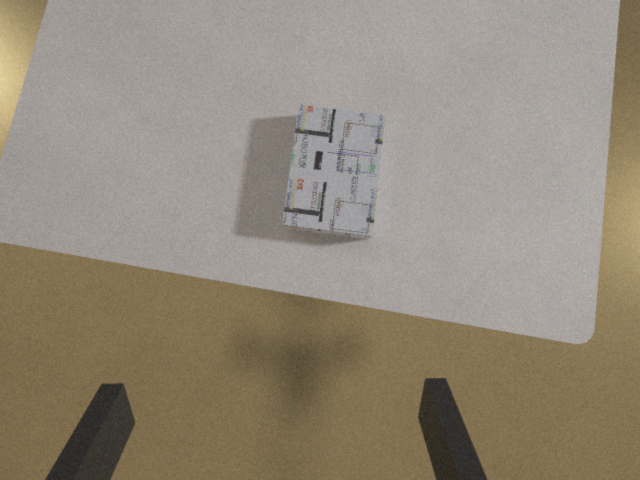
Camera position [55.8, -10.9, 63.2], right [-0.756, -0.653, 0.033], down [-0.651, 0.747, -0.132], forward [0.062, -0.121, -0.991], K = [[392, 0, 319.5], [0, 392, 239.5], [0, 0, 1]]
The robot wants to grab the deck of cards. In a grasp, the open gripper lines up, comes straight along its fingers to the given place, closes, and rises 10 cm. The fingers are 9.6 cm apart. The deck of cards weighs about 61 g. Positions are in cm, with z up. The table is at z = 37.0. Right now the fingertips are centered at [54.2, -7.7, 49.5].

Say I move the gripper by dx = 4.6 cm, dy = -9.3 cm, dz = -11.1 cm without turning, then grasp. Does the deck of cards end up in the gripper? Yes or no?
Yes

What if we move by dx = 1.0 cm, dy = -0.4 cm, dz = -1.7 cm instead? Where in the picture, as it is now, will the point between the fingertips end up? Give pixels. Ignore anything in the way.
[268, 359]

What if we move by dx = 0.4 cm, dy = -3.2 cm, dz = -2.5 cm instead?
[327, 312]

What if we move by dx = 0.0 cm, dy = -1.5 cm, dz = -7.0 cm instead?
[307, 337]

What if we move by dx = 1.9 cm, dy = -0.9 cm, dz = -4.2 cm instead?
[265, 328]

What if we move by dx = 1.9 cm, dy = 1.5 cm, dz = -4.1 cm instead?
[229, 369]

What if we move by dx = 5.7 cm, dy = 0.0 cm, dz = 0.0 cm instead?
[153, 285]

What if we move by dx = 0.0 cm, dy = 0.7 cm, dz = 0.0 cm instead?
[263, 414]
